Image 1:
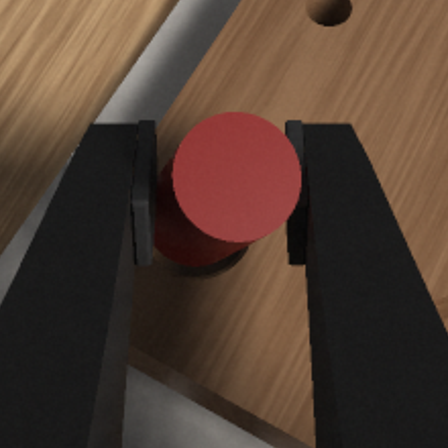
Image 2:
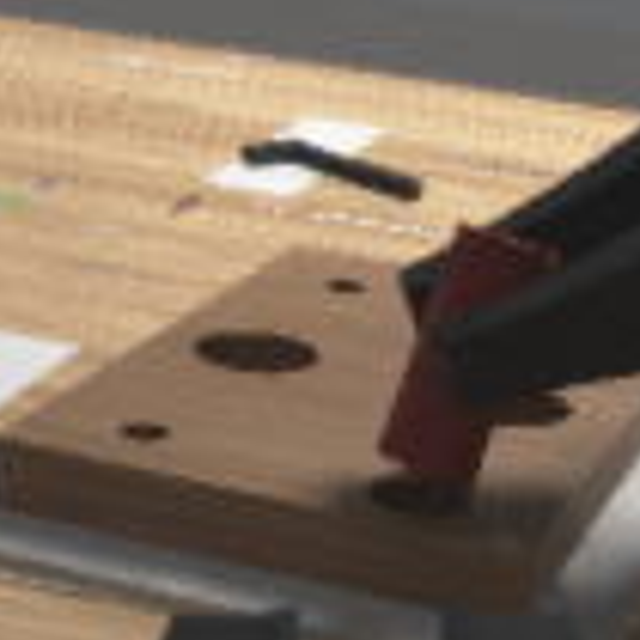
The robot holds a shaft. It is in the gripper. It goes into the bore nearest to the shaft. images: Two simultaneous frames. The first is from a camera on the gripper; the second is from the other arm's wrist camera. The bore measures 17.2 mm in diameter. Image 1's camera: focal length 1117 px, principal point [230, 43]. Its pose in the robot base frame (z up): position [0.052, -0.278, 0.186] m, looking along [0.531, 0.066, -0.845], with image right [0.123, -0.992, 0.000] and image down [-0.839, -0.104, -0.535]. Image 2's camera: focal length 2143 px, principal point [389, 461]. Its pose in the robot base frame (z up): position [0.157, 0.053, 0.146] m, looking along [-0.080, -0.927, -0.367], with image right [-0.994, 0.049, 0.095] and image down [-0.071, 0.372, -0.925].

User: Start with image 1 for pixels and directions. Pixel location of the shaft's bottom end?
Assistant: [195, 213]
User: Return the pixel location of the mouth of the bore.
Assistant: [195, 224]
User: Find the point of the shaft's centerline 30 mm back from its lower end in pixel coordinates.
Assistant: [226, 186]
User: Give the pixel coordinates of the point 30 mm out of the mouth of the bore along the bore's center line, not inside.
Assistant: [190, 139]
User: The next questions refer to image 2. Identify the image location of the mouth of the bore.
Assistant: [421, 493]
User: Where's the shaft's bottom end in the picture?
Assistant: [424, 467]
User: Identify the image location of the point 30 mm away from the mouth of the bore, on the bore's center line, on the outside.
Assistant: [441, 315]
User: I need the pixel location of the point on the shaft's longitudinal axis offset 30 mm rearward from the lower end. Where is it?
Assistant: [489, 290]
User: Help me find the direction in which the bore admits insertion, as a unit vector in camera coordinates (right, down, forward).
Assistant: [-0.10, 0.93, 0.37]
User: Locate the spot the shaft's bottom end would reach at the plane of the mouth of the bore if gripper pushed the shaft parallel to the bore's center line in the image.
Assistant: [421, 492]
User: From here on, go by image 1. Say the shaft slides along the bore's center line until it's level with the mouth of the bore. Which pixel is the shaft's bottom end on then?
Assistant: [195, 224]
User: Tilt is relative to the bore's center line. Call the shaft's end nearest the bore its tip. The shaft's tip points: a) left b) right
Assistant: a
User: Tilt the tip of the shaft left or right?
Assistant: Right
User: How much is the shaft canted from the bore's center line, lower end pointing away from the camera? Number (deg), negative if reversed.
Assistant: 17
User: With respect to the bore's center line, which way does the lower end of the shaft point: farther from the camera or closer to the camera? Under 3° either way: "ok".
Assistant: Farther
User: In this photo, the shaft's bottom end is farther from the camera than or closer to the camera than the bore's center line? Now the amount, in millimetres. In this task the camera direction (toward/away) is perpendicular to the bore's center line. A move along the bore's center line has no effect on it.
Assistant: 0.0 mm
